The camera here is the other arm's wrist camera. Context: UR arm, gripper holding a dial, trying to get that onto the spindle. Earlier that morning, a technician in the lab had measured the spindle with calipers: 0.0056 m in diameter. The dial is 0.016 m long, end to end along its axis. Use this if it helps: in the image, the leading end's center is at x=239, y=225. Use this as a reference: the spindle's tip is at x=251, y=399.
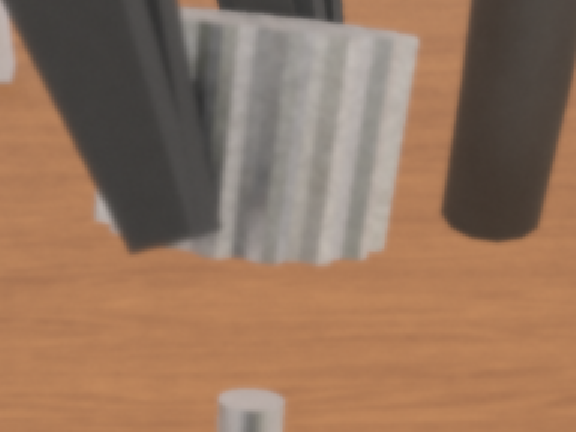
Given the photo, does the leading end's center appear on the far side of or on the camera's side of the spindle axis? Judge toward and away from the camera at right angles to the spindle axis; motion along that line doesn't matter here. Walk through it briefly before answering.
Leading end at x=239, y=225, spindle at x=251, y=399
Gap along the axis ≈ 14.4 mm
Pushed straight on, it lands at x=231, y=390
Its miss has a component of 8.4 px away from the camera
Scale that way ≈ 3.85 px/mm
Offset = 8.4 / 3.85 = 2.2 mm
Answer: Far side
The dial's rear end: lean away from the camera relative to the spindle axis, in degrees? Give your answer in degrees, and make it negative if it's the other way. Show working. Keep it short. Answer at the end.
If it were straight, the dial would be seen about 79° from end-on
It's seen about 78° from end-on
Its rear end leans 79 - 78 = 1° towards the camera, so its leading end points away from the camera
Answer: -1
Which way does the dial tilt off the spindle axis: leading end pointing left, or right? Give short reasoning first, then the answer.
Leading end at x=239, y=225
10 mm back along its center line: x=253, y=98
If it were straight, that would be at x=245, y=97
The difference has a component of 8.5 px right
At about 12.74 px/mm, that's 8.5 / 12.74 = 0.7 mm
Its rear end leans asin(0.7 / 10) = 4° that way, so its leading end points left
Answer: Left
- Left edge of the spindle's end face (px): x=218, y=398
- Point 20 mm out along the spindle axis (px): x=264, y=159
